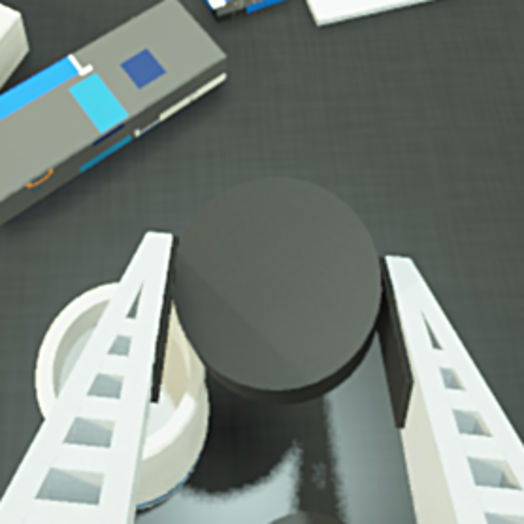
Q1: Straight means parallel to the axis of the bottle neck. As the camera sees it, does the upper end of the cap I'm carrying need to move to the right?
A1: Yes

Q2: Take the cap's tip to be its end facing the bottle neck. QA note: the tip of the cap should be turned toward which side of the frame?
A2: Left

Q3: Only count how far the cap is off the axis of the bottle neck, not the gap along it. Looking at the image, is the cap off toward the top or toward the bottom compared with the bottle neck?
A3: It's off toward the top of the image.

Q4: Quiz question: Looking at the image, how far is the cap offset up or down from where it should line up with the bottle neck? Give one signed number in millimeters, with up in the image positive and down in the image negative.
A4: +10.3 mm

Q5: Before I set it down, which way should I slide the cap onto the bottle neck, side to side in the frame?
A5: Left

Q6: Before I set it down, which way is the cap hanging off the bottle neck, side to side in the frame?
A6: Right

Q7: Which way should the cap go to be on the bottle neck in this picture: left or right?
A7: left
